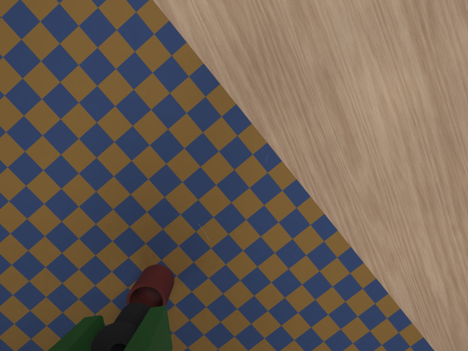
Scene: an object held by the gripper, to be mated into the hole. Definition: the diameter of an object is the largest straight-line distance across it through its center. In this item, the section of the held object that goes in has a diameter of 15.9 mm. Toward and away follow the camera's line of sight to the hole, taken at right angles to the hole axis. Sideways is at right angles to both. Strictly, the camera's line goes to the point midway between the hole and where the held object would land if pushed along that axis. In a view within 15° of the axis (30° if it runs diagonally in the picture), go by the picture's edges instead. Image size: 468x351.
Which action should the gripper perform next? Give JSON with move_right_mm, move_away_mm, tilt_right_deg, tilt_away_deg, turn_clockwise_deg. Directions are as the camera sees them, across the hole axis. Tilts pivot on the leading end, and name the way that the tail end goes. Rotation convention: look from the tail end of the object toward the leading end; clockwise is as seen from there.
{"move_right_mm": -0.1, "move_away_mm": 0.0, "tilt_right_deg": 1, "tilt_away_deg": 0, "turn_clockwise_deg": 0}
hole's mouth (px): x=146, y=301
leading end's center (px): x=137, y=319
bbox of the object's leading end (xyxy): [119, 302, 155, 335]
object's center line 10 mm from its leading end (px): x=128, y=336
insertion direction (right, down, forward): [-0.03, -0.15, 0.99]
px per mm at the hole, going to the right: 2.0
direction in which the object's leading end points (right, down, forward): [-0.03, -0.13, 0.99]
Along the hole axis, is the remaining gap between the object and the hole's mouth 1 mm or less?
no
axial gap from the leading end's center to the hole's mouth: 11.9 mm
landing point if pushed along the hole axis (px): x=146, y=301
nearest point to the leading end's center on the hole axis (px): x=137, y=319
